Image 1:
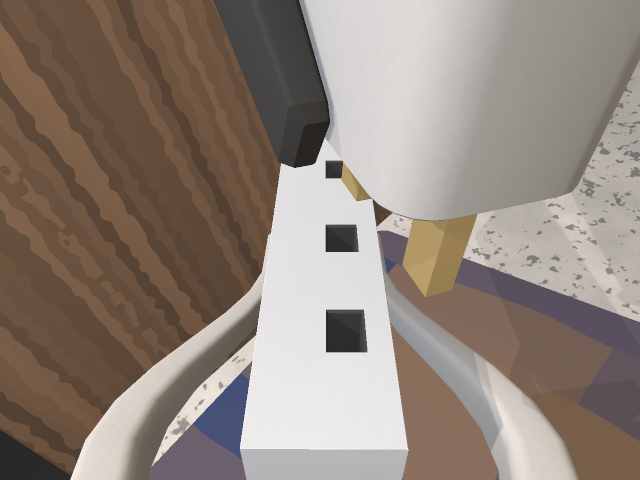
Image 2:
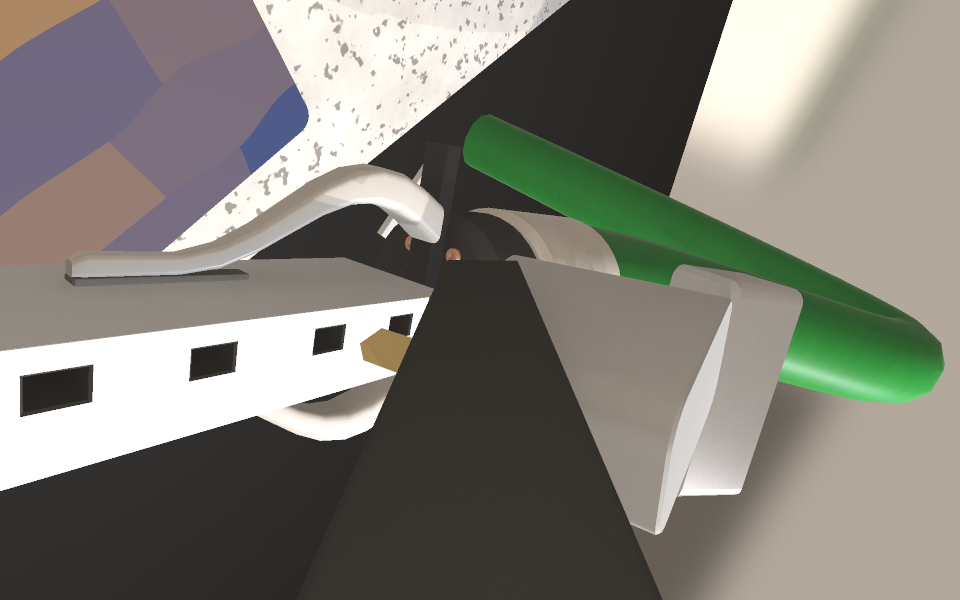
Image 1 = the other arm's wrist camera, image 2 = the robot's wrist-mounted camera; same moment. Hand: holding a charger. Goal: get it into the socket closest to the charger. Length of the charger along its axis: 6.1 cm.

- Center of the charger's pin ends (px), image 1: [388, 230]
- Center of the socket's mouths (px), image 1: [343, 278]
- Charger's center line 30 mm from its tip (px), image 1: [429, 22]
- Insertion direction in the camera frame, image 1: [0.00, 0.78, 0.62]
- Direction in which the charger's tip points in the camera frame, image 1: [-0.06, 0.76, 0.65]
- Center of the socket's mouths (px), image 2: [367, 332]
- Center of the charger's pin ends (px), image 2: [405, 318]
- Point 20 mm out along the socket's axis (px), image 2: [434, 361]
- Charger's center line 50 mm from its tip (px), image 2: [633, 387]
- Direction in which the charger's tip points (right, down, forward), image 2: [-0.84, -0.22, 0.49]
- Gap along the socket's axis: 10 mm
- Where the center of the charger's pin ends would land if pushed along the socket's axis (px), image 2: [372, 304]
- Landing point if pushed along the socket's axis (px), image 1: [383, 279]

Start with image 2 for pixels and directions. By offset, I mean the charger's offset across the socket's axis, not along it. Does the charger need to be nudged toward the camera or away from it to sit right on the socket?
Away from it

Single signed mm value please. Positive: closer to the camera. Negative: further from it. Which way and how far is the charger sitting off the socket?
2

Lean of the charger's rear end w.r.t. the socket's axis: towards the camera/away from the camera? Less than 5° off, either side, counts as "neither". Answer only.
neither

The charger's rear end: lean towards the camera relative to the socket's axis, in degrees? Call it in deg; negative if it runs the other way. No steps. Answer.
0

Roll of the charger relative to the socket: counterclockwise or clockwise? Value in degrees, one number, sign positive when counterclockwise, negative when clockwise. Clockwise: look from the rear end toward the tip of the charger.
+21

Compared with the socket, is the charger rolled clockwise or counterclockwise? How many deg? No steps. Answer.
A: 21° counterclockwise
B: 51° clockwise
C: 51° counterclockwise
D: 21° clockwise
A

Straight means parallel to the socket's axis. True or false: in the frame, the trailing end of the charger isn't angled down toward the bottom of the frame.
True

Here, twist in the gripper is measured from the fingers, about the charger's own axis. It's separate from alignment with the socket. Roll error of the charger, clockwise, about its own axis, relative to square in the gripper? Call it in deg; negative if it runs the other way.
-2
